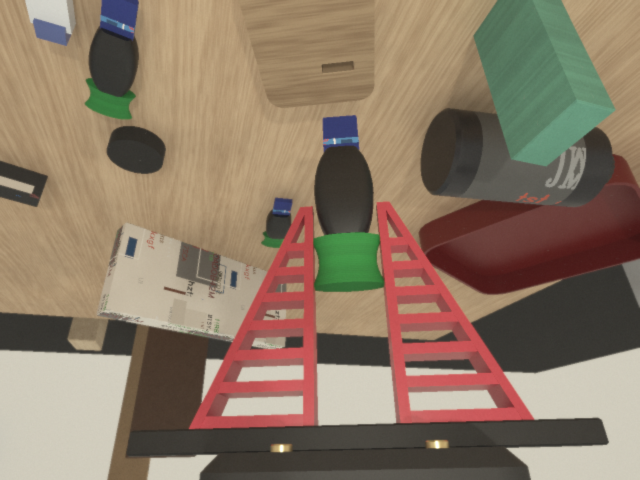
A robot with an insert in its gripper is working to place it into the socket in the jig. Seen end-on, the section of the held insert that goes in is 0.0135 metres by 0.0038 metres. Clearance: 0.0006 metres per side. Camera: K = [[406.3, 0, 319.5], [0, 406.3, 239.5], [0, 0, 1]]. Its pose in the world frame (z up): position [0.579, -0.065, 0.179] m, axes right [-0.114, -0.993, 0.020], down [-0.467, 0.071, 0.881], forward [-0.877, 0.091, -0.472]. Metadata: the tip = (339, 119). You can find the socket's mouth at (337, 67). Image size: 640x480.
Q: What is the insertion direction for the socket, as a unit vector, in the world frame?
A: [0.00, 0.00, -1.00]

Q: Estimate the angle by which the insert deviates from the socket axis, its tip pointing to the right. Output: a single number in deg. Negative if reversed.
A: 0

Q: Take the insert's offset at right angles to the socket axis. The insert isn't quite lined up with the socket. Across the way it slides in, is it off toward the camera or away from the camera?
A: toward

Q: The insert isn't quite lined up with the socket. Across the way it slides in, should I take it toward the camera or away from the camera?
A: away

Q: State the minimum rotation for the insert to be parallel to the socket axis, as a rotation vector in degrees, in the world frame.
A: [0, 0, 0]
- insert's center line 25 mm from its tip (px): (342, 169)
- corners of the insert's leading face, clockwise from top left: (323, 117), (355, 114), (355, 121), (323, 123)
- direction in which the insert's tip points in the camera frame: [-0.02, -0.88, 0.47]
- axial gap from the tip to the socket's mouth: 39 mm
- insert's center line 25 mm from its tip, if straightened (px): (342, 169)
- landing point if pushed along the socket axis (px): (335, 54)
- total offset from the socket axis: 7 mm
